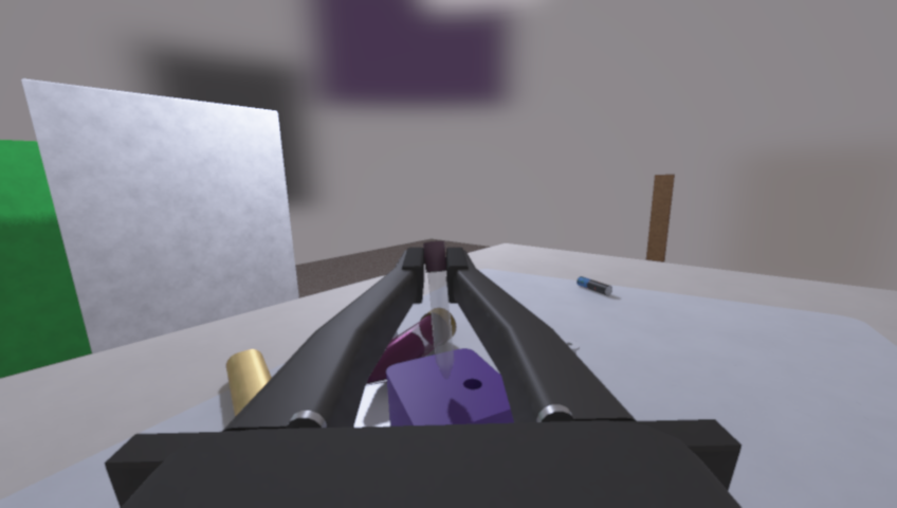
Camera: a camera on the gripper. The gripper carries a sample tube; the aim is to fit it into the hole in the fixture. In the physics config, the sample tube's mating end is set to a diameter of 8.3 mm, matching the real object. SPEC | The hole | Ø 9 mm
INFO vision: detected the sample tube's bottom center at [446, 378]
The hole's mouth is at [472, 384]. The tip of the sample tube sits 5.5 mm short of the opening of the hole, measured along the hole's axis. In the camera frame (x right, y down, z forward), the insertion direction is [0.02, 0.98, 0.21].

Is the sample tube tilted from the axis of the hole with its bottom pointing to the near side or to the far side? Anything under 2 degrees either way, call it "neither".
Near side

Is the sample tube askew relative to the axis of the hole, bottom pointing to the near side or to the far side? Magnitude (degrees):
17 degrees to the near side

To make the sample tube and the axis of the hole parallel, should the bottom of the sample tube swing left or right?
Left

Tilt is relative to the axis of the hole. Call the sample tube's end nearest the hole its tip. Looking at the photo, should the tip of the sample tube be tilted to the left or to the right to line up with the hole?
To the left.

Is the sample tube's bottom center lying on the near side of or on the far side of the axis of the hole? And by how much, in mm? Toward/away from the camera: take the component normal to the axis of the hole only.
4 mm to the near side

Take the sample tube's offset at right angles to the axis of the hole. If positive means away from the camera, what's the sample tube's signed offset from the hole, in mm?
-4 mm

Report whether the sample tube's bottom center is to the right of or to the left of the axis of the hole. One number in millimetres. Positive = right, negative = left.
-12

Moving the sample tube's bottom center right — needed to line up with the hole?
Yes

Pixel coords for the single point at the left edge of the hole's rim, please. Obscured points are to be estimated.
[462, 384]

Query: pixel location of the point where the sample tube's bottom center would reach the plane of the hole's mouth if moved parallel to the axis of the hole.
[446, 389]

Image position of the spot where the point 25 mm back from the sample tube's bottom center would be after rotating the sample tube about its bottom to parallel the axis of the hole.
[445, 326]

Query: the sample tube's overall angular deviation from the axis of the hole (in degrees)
17
